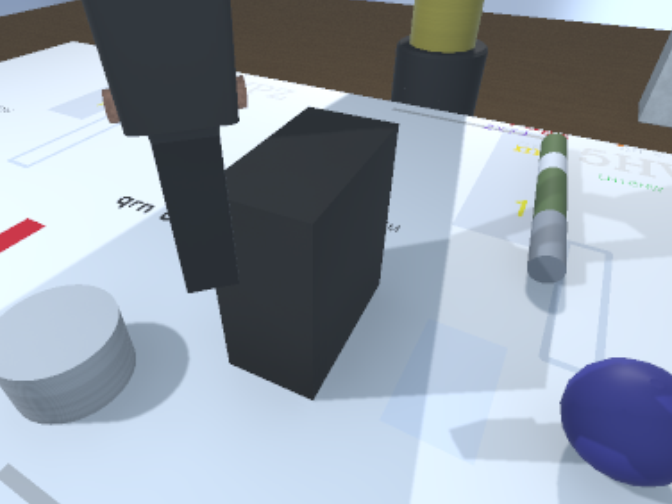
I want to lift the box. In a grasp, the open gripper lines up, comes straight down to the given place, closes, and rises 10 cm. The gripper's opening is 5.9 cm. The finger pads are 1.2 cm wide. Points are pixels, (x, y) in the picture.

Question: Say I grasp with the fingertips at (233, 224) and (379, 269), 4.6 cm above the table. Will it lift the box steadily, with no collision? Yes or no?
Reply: Yes
